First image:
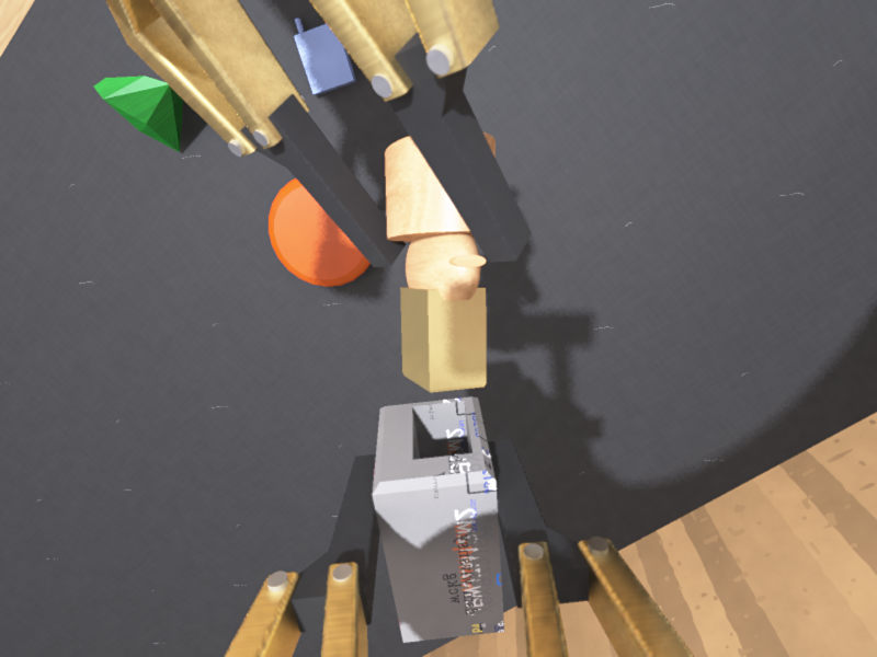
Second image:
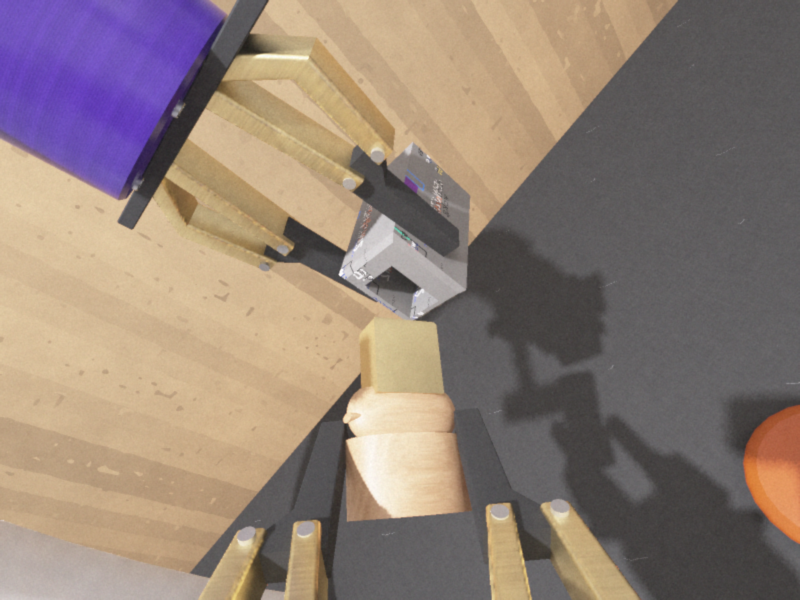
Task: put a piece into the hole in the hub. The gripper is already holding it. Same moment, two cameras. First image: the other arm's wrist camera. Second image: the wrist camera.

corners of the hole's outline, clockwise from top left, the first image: (412, 406), (464, 400), (472, 453), (412, 459)
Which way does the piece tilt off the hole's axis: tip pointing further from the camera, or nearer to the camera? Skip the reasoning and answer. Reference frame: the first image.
nearer
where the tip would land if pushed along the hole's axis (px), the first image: (446, 422)
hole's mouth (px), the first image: (440, 428)
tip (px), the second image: (397, 327)
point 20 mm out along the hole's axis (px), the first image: (434, 374)
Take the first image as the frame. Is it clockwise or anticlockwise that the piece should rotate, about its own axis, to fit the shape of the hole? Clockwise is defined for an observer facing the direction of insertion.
clockwise
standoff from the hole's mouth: 15.7 mm
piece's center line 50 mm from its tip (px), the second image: (407, 459)
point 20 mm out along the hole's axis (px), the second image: (394, 330)
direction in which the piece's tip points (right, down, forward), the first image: [0.02, 0.99, 0.11]
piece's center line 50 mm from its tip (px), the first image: (439, 213)
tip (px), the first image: (442, 381)
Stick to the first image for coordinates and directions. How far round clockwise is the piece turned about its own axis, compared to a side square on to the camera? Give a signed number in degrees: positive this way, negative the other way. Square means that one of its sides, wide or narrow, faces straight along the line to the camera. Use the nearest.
-21
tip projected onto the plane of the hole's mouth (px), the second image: (402, 298)
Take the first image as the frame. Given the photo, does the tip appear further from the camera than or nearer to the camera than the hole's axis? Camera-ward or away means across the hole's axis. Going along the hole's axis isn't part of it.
further
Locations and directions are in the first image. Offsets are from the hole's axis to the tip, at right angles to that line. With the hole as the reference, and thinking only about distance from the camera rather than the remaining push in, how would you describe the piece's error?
Further from the camera than the target
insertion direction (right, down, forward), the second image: [0.13, -0.73, 0.67]
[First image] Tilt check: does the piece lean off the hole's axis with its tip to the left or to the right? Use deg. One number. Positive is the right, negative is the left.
-5
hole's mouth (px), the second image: (401, 293)
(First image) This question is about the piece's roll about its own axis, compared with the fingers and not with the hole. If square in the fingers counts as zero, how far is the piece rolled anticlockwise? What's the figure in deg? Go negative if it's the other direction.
-26
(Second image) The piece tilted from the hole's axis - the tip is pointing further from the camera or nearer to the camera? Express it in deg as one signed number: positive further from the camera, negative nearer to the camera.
-16
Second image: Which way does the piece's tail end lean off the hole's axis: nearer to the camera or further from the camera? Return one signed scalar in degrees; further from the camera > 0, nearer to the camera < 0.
16
